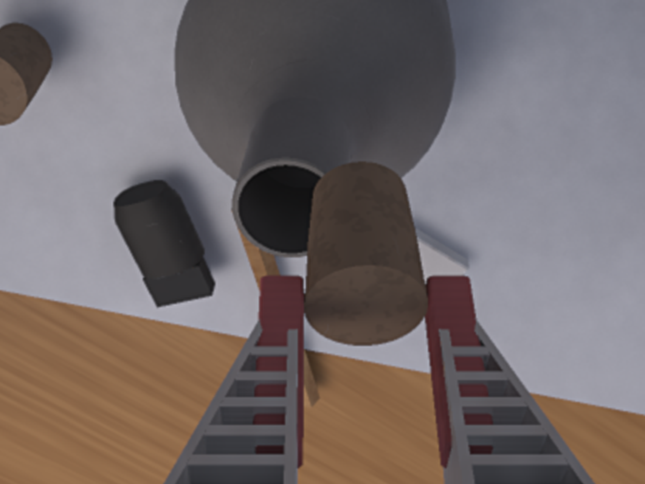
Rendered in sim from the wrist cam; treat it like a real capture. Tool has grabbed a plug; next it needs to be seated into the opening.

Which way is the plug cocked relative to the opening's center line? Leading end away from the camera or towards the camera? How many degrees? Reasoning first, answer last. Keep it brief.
Leading end at (359, 198)
20 mm back along its center line: (364, 278)
If it were straight, that would be at (356, 258)
The difference has a component of 20.7 px away from the camera
At about 4.96 px/mm, that's 20.7 / 4.96 = 4.2 mm
Its back end leans asin(4.2 / 20) = 12° that way, so its leading end points towards the camera
So: towards, 12°
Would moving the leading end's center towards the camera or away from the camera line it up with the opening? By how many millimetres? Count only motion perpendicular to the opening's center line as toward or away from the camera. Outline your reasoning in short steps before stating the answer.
Leading end at (359, 198), opening at (288, 210)
Gap along the axis ≈ 3.2 mm
Pushed straight in, it lands at (360, 189)
Its miss has a component of 30.0 px towards the camera
Scale that way ≈ 4.63 px/mm
Offset = 30.0 / 4.63 = 6.5 mm
So: away, 6.5 mm
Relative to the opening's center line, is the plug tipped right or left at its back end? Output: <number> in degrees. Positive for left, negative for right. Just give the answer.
-5
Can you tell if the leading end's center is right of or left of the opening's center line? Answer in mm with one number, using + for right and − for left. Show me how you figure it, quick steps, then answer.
Leading end at (359, 198), opening at (288, 210)
Gap along the axis ≈ 3.2 mm
Pushed straight in, it lands at (360, 189)
Its miss has a component of 68.8 px right
Scale that way ≈ 5.28 px/mm
Offset = 68.8 / 5.28 = 13.0 mm
So: 13.0
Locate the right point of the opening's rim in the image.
(338, 217)
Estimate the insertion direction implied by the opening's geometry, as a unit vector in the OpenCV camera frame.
[0.08, -0.62, 0.78]
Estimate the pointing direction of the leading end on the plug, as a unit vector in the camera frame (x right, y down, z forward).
[0.00, -0.78, 0.62]
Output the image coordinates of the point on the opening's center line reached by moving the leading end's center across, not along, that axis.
(286, 219)
